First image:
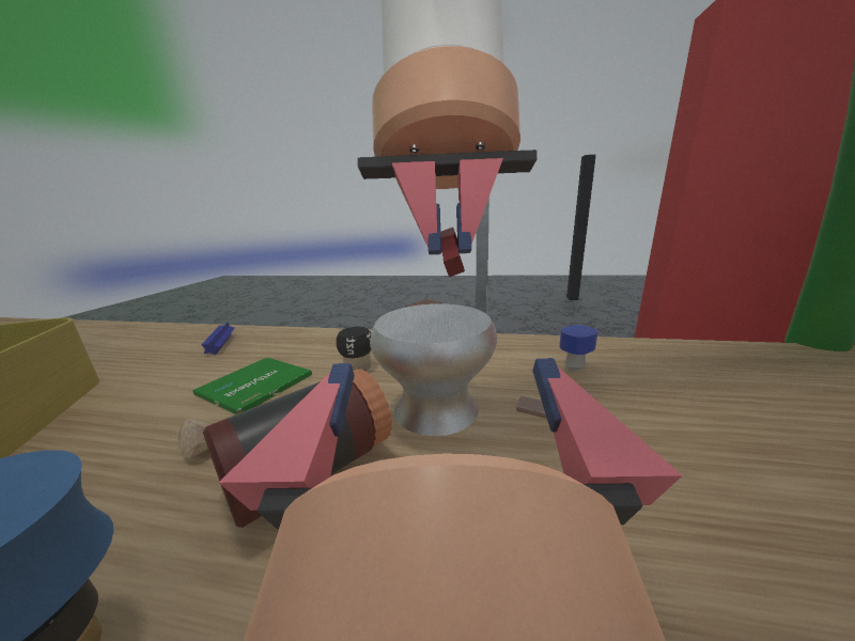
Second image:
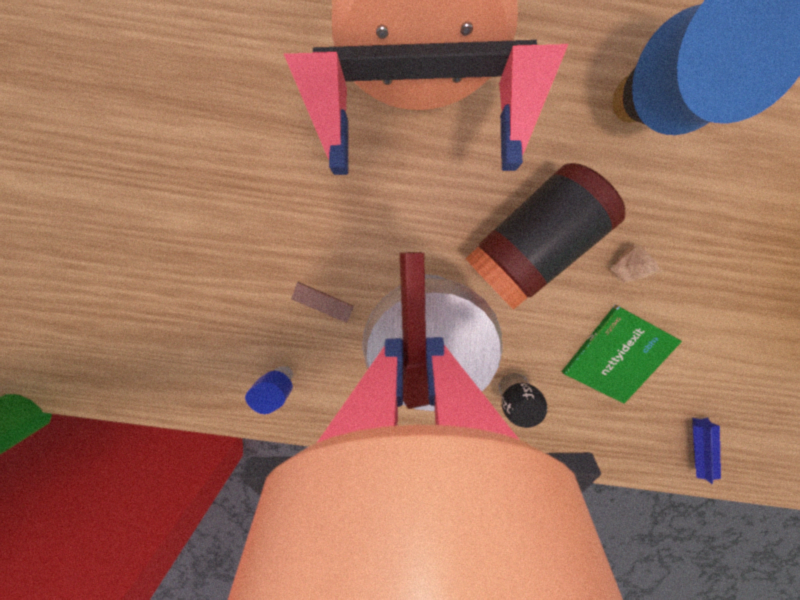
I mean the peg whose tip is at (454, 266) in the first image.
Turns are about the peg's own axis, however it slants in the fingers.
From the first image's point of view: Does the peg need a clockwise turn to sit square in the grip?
yes
